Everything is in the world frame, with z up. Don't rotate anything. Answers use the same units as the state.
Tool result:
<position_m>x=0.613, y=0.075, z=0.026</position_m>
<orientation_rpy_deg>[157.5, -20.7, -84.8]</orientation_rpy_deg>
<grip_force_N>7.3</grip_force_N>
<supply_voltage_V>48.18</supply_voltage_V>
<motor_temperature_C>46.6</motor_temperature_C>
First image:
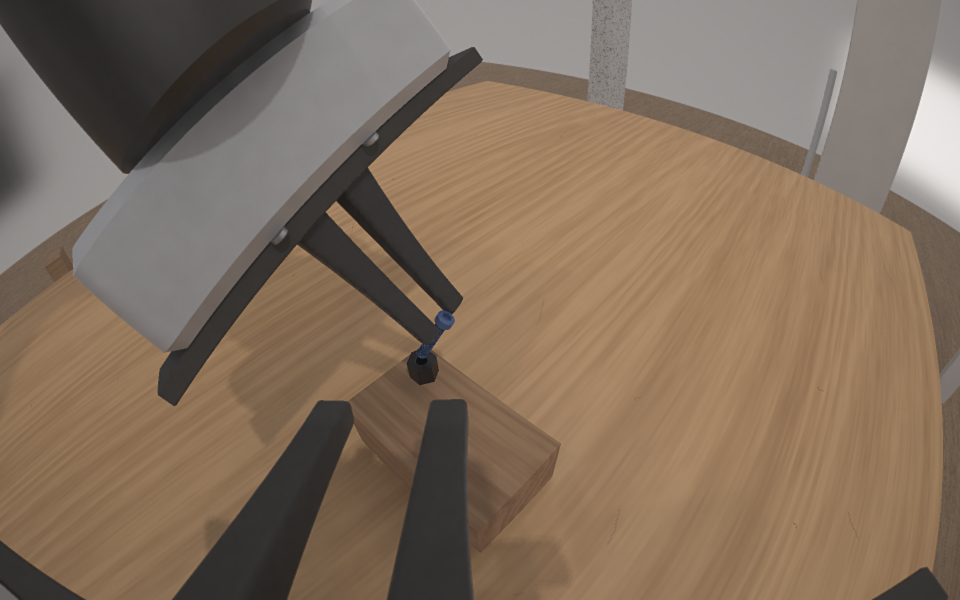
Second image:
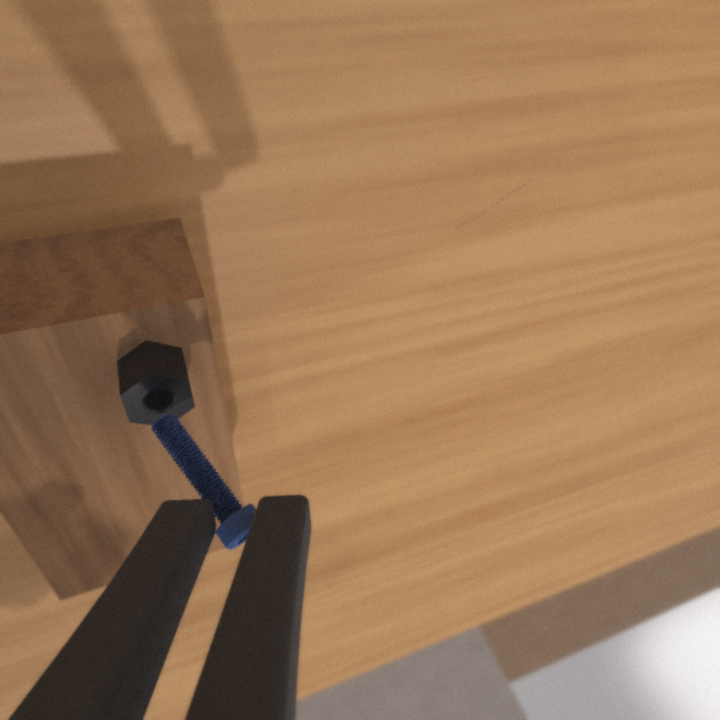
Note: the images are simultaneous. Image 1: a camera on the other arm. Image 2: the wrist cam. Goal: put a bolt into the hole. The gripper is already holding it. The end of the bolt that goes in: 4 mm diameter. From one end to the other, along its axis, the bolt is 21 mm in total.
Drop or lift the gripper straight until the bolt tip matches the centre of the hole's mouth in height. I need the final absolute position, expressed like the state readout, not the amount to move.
x=0.613, y=0.075, z=0.022
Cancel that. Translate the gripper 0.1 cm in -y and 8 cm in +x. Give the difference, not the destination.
x=0.080, y=-0.001, z=0.000
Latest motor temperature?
46.6 C
